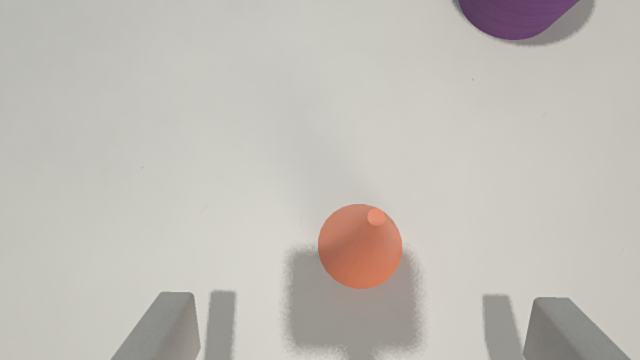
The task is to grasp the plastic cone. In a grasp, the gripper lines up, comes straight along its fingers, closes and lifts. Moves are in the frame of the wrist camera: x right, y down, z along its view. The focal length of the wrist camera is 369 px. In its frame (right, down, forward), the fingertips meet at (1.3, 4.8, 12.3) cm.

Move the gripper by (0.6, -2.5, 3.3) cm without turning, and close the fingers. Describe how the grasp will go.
It's held firmly, and lifts cleanly.

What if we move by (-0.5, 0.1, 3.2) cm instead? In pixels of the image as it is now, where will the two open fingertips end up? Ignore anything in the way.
(211, 295) and (472, 299)

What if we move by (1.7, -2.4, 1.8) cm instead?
(256, 241) and (544, 244)
